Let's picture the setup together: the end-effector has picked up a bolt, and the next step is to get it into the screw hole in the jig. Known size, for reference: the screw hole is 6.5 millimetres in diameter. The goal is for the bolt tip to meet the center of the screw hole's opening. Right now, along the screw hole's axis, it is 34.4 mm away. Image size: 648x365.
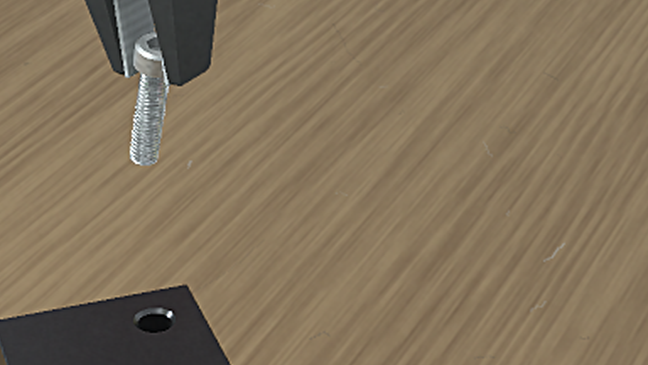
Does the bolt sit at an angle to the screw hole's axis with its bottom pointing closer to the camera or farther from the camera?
Farther
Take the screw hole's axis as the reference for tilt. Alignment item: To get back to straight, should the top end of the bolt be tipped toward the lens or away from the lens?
The top end should be tipped 7° away from the lens.
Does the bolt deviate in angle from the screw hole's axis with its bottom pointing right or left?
Left
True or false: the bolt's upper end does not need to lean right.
true
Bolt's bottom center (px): (143, 157)
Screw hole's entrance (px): (154, 320)
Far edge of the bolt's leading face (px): (143, 149)
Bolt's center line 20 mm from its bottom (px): (157, 59)
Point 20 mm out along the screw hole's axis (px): (150, 228)
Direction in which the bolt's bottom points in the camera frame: [-0.13, 0.72, 0.69]
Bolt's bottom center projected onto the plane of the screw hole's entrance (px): (150, 321)
